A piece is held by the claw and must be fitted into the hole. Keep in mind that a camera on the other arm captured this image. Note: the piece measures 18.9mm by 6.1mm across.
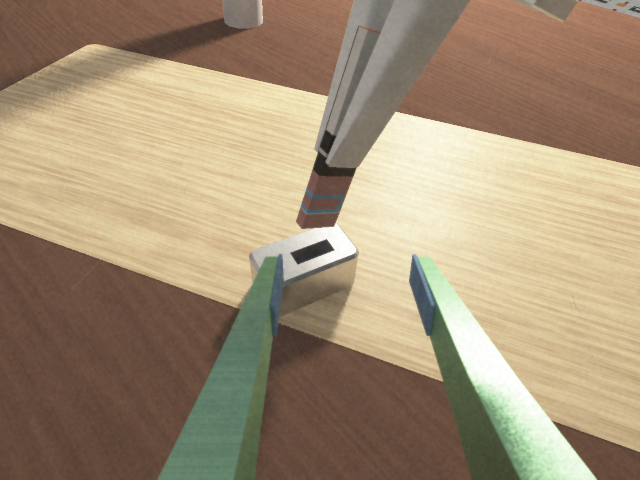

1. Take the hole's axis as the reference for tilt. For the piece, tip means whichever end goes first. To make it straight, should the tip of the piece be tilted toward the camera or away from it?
The tip should be tilted 14° away from the camera.
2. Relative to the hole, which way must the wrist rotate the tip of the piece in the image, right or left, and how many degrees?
Right, 14 degrees
